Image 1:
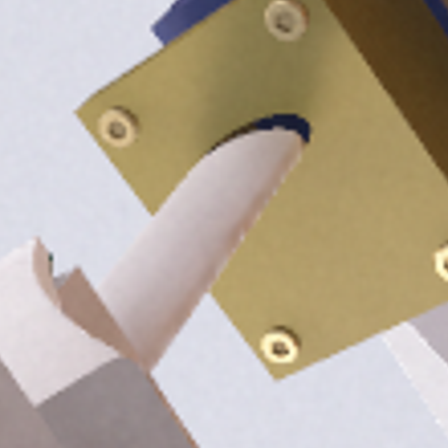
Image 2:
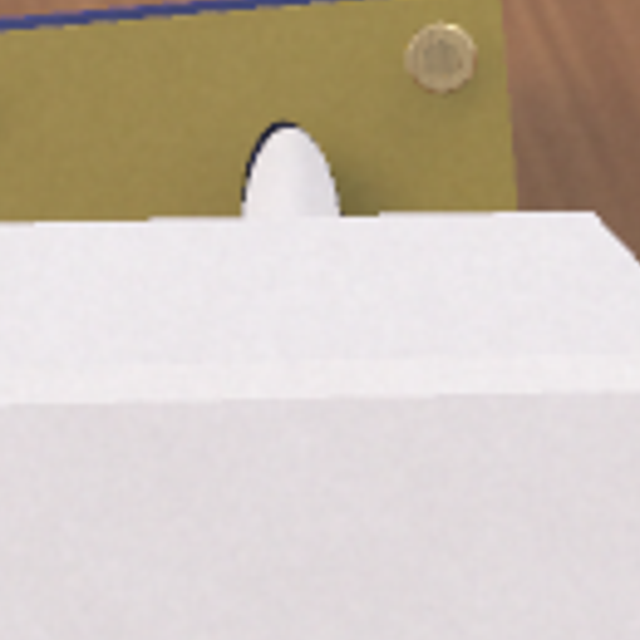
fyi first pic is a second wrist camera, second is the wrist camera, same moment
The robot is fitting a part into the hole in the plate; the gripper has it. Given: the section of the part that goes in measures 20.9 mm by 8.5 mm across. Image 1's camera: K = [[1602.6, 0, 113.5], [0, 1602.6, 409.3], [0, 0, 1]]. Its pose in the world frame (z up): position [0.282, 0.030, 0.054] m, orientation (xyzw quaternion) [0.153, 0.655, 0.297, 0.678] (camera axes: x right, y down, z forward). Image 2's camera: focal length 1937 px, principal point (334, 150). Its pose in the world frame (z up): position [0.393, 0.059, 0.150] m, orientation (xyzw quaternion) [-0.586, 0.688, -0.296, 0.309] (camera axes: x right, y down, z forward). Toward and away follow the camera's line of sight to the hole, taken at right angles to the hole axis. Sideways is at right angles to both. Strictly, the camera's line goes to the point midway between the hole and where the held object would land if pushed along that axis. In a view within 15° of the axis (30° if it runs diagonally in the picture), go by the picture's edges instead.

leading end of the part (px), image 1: (241, 167)
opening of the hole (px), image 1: (251, 155)
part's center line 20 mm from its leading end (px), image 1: (197, 227)
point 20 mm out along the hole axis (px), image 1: (205, 218)
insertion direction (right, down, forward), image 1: [0.37, -0.55, 0.75]
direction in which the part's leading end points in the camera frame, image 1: [0.36, -0.52, 0.77]
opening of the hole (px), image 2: (293, 243)
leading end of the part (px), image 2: (292, 250)
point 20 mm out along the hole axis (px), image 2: (285, 282)
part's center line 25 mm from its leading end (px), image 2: (291, 314)
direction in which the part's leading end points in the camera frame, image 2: [-0.02, -0.13, 0.99]
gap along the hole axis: 0.41 cm
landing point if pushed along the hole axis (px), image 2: (293, 243)
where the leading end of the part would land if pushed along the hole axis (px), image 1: (250, 155)

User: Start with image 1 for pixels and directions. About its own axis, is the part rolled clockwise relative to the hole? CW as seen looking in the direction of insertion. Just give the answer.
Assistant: yes

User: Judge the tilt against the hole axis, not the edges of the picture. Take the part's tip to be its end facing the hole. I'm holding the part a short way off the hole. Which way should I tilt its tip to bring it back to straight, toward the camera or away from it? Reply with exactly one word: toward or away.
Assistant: toward
